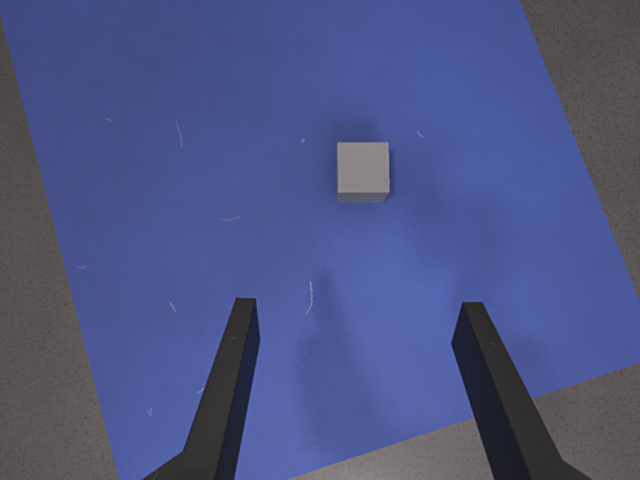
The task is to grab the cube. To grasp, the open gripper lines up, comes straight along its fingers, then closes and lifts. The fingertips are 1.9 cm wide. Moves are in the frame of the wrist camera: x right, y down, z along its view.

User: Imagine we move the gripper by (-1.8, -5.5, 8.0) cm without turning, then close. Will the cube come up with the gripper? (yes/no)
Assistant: no
